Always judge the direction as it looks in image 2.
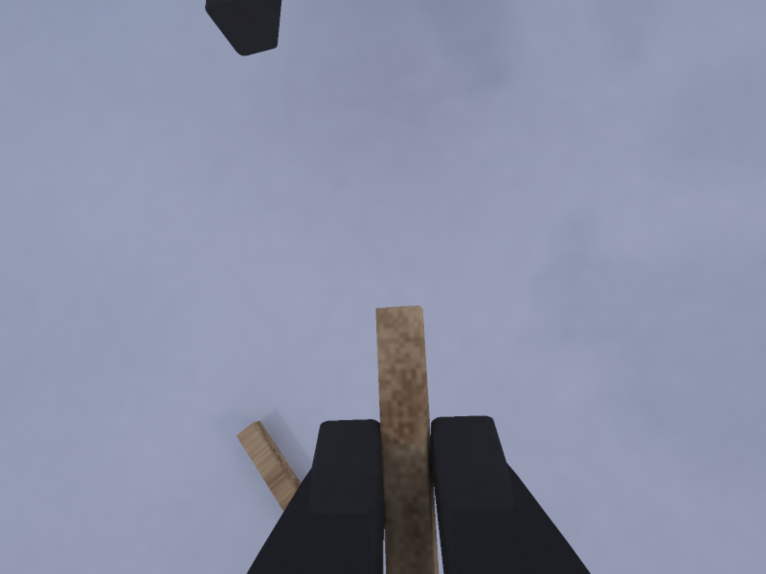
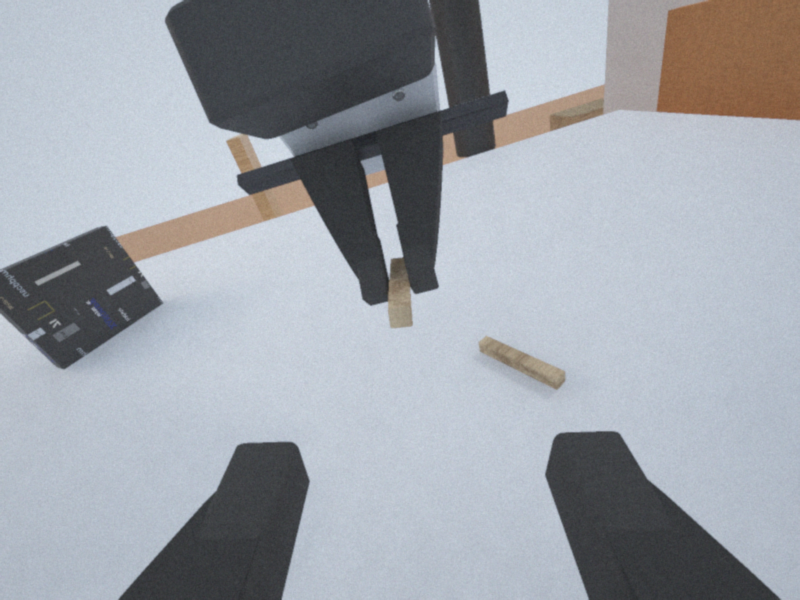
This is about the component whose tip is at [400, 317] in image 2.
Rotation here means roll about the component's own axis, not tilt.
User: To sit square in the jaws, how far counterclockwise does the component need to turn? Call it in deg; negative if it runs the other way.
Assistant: 9
